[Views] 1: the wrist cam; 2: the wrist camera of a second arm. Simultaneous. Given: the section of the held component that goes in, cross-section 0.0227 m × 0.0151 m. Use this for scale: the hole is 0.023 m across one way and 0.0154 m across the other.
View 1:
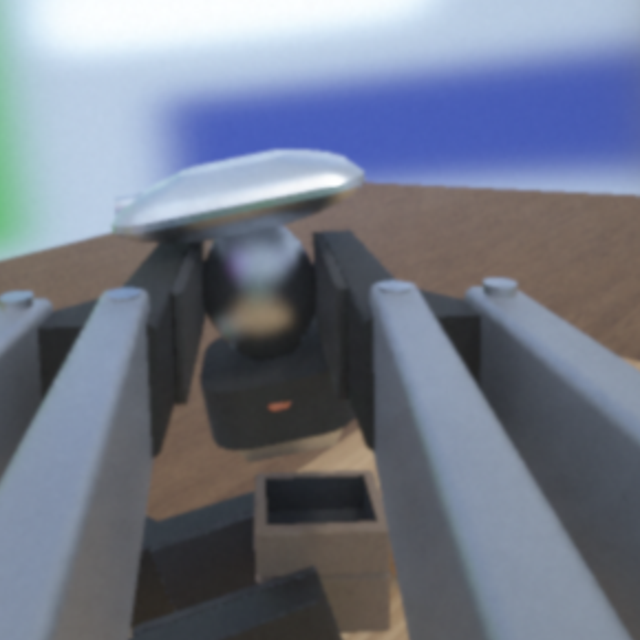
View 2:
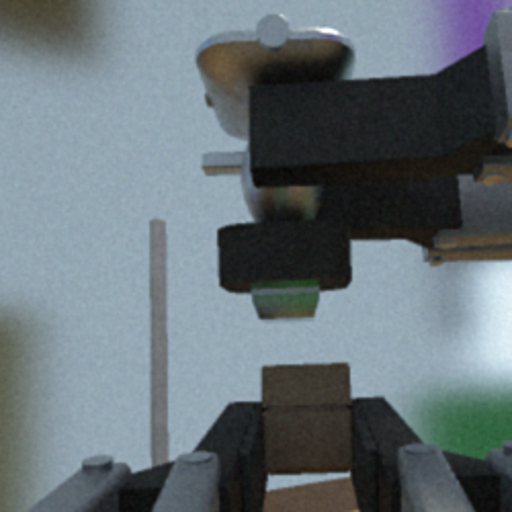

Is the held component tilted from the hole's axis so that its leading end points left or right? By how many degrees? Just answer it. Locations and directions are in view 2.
right, 0.3°
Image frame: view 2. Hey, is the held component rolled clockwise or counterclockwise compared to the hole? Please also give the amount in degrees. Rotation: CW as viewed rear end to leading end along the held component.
clockwise, 0.2°
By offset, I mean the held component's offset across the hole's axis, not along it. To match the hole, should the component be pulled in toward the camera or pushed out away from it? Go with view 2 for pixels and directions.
Pushed out
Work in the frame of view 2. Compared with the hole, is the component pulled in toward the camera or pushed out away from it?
Pulled in
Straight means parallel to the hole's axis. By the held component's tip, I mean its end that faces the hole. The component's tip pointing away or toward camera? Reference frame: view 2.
away
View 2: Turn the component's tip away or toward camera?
toward
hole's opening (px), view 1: [318, 498]
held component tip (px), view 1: [291, 437]
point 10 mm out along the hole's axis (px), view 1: [317, 455]
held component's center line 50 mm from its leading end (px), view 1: [245, 220]
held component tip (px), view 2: [287, 320]
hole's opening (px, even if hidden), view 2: [305, 372]
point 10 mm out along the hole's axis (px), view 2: [304, 332]
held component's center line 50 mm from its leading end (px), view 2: [280, 117]
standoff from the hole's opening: 12.0 mm
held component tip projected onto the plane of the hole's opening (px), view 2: [289, 369]
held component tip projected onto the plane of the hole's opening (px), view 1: [292, 488]
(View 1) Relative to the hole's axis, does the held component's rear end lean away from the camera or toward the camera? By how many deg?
toward, 0.6°
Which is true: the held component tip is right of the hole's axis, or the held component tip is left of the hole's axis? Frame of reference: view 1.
left
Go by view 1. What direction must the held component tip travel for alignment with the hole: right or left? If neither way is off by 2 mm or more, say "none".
right
